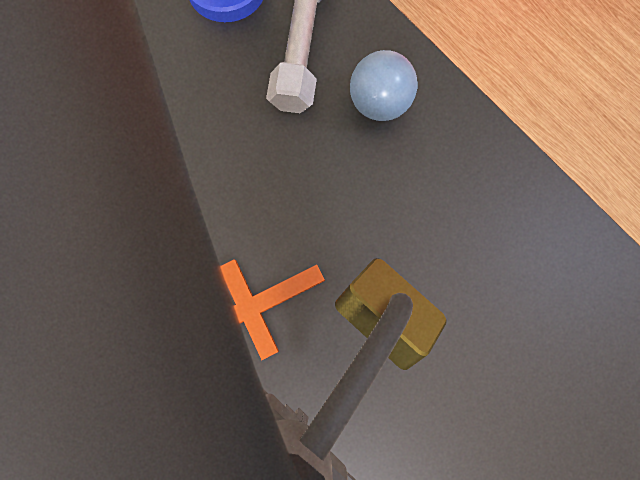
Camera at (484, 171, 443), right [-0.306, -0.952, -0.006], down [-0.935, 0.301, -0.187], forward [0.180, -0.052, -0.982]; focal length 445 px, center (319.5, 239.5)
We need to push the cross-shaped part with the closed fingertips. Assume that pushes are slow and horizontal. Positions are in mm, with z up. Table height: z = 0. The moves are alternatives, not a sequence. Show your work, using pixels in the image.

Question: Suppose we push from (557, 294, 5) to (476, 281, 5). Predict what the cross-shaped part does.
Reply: Center of mass: (248, 308)
Path: (180, 291) to (214, 368)
Looking along the push, its line passes 53 mm right of the center of mass.
Pushing on the right turns it counterclockwise.
Answer: It slides, and turns counterclockwise by about 35° (seen from above).

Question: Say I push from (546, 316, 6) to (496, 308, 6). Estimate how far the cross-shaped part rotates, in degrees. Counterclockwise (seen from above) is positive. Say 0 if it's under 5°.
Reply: Center of mass: (248, 308)
Path: (160, 309) to (181, 357)
Looking along the push, its line passes 76 mm right of the center of mass.
Pushing on the right turns it counterclockwise.
Answer: 15

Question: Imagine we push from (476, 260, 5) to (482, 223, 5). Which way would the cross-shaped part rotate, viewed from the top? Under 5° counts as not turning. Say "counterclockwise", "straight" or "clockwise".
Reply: Center of mass: (248, 308)
Path: (235, 362) to (271, 344)
Looking along the push, its line passes 40 mm right of the center of mass.
Pushing on the right turns it counterclockwise.
Answer: counterclockwise

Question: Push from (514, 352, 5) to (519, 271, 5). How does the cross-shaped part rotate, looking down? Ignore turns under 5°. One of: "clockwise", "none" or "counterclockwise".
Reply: Center of mass: (248, 308)
Path: (132, 353) to (212, 322)
Looking along the push, its line passes 1 mm left of the center of mass.
That leaves almost no lever to turn it.
Answer: none
